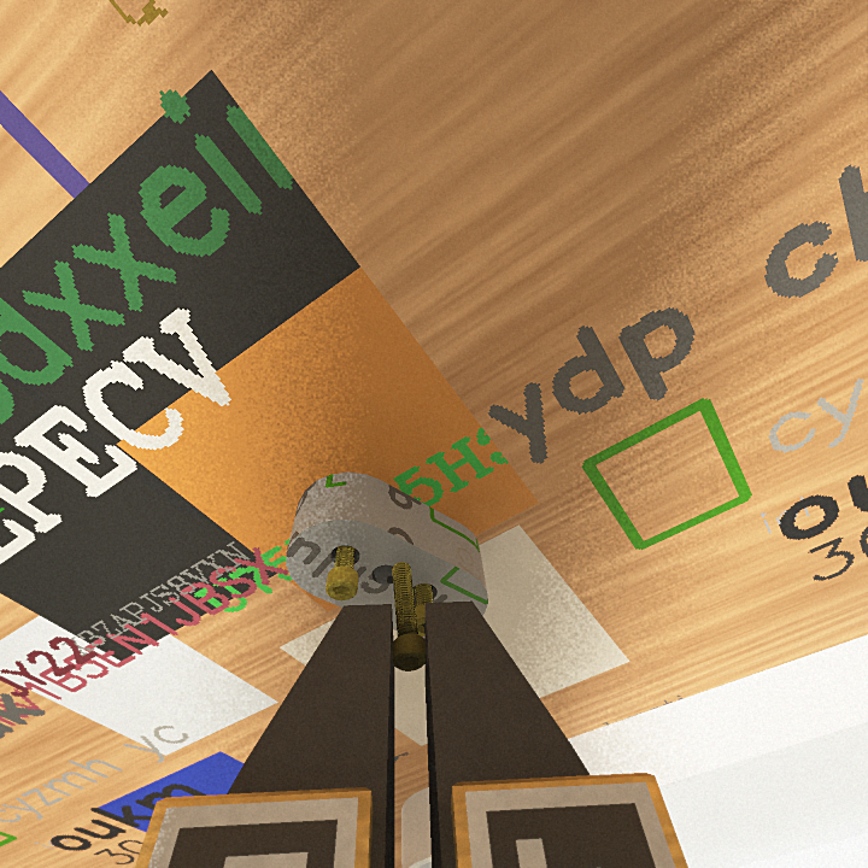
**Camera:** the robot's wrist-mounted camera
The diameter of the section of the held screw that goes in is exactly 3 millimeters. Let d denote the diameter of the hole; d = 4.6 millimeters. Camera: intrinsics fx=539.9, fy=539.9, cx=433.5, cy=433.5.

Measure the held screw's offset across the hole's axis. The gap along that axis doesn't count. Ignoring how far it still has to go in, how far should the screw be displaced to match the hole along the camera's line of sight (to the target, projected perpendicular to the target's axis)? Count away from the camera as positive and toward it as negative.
+2.1 mm
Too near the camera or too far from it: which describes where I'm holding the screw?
Too near the camera.
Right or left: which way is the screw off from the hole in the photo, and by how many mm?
Right, 2.5 mm
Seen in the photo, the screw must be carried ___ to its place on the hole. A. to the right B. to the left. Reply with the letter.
B
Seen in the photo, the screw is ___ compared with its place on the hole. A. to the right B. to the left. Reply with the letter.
A
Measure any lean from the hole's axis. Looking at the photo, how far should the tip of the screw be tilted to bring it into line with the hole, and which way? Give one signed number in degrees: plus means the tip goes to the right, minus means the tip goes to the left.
4°
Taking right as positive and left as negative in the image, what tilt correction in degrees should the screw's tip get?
4°
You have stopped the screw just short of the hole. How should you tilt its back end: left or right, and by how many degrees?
Left, 4°
